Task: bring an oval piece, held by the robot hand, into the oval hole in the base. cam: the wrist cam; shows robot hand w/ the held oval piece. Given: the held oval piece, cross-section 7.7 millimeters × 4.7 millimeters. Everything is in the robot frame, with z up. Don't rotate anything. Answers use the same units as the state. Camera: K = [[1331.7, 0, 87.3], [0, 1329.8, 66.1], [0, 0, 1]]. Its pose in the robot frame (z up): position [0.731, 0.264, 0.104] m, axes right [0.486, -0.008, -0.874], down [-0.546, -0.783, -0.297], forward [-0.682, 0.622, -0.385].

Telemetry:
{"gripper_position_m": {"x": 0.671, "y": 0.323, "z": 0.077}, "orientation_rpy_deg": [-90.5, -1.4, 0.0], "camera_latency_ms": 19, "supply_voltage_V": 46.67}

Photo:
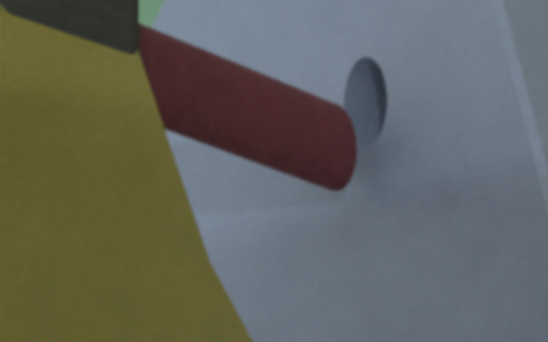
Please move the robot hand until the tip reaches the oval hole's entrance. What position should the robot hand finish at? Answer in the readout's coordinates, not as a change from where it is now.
{"x": 0.672, "y": 0.327, "z": 0.074}
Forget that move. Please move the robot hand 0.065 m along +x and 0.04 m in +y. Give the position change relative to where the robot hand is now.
{"x": 0.065, "y": 0.040, "z": 0.000}
